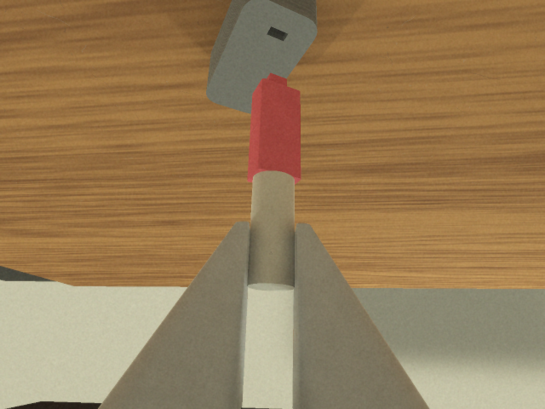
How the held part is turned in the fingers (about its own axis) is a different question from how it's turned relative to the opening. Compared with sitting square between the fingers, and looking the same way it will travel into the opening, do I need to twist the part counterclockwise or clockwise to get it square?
counterclockwise
